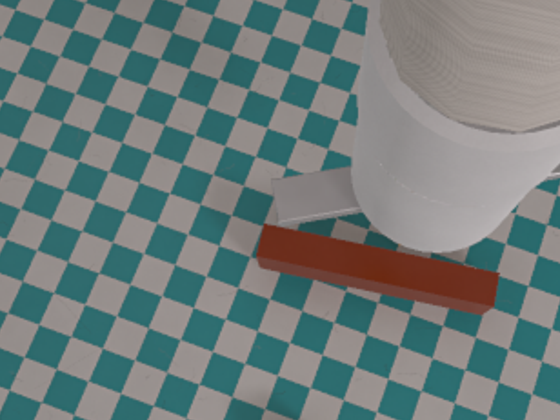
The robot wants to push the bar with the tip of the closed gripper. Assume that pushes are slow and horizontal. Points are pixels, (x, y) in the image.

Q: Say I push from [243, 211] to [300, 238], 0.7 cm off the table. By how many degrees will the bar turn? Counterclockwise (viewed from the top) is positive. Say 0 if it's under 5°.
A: 0

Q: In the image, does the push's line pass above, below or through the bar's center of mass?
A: Through it

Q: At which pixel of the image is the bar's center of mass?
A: [375, 270]

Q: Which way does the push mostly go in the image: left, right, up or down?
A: right
